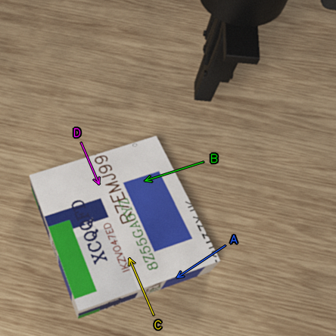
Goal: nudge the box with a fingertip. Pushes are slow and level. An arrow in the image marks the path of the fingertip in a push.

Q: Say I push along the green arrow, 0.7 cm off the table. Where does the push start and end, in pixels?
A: From (203, 161) to (145, 180)

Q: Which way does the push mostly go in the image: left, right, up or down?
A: left

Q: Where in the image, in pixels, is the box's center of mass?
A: (118, 223)

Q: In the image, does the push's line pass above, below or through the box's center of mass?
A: Above it

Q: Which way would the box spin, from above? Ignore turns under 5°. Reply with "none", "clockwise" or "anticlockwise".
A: anticlockwise
